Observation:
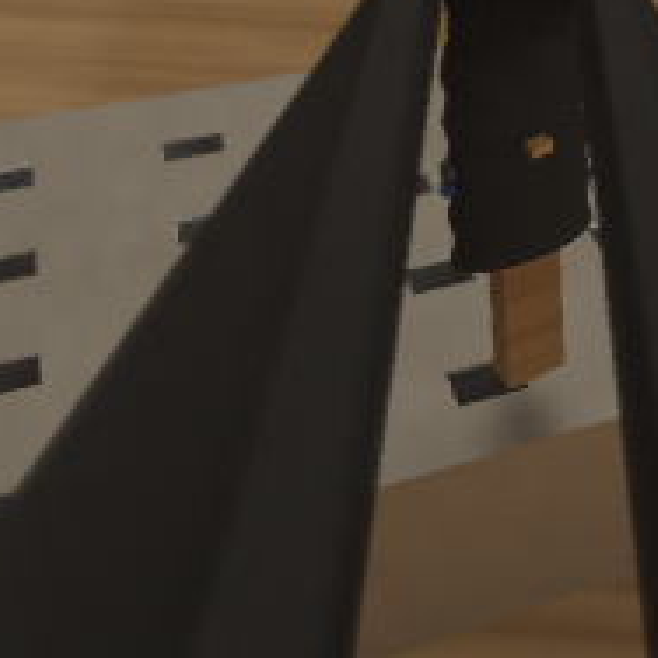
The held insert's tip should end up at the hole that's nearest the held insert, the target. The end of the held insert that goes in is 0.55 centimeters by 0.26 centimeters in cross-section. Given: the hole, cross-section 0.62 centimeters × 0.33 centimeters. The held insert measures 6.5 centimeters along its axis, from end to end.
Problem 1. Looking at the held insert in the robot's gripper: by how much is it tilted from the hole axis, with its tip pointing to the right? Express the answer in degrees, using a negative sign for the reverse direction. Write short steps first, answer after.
Tip at (530, 368)
30 mm back along its center line: (513, 39)
If it were straight, that would be at (551, 53)
The difference has a component of 39.6 px to the left
At about 12.53 px/mm, that's 39.6 / 12.53 = 3.2 mm
Its tail end leans asin(3.2 / 30) = 6° that way, so its tip points to the right
Answer: +6
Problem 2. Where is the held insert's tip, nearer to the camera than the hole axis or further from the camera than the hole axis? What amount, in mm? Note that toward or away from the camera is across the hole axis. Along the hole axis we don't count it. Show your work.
Tip at (530, 368), hole at (488, 380)
Gap along the axis ≈ 2.2 mm
Pushed straight in, it lands at (528, 390)
Its miss has a component of 7.2 px nearer to the camera
Scale that way ≈ 9.43 px/mm
Offset = 7.2 / 9.43 = 0.8 mm
Answer: nearer, 0.8 mm
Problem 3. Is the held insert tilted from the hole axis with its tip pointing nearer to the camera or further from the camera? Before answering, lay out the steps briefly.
If it were straight, the held insert would be seen about 46° from end-on
It's seen about 51° from end-on
Its tail end leans 51 - 46 = 5° further from the camera, so its tip points nearer to the camera
Answer: nearer
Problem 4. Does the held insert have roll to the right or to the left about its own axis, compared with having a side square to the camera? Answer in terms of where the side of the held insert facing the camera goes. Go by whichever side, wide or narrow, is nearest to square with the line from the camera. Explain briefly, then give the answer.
Across its tip, its midline runs from (502, 381) to (557, 356)
Square to the camera, that would run from (497, 370) to (562, 366)
So it's rolled about 28° to the right
Answer: right
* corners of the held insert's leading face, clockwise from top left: (494, 372), (549, 347), (565, 365), (509, 391)
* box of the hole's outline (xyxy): [447, 356, 528, 404]
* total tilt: 7 degrees
